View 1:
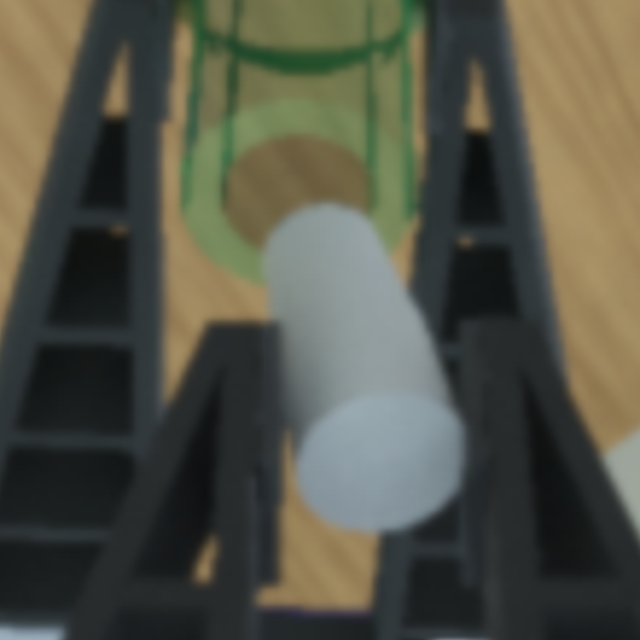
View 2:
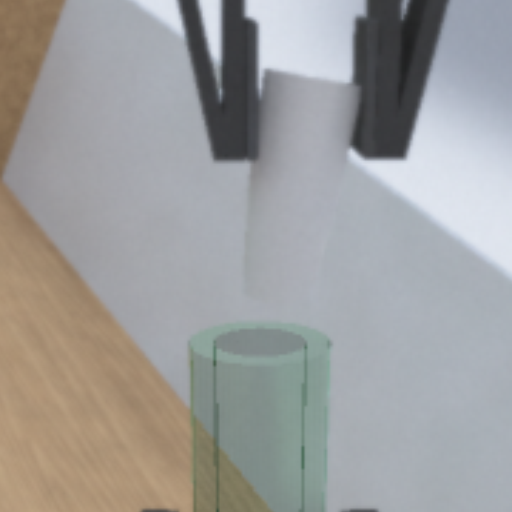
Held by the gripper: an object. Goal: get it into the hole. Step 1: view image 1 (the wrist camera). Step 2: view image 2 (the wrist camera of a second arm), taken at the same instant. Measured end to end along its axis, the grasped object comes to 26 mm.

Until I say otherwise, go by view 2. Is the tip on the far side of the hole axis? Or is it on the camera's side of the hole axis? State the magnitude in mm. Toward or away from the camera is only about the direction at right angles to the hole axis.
1 mm to the camera's side
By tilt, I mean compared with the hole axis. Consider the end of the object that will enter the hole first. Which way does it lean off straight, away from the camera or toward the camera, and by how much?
Toward the camera, 5°
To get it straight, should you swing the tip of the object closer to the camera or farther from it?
farther
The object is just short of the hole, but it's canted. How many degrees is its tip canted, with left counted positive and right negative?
+9°
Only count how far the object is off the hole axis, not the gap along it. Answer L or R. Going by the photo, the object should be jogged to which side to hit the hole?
L
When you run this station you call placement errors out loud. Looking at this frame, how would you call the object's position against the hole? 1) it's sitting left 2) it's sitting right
2
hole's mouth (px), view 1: [297, 198]
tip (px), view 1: [321, 253]
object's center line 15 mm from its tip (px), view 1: [355, 368]
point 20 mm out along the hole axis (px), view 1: [293, 366]
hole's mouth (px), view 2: [260, 341]
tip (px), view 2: [275, 298]
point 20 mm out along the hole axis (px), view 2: [260, 180]
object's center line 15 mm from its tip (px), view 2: [296, 174]
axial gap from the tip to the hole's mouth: 6 mm
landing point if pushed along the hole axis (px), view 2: [274, 343]
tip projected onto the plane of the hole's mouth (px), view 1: [321, 206]
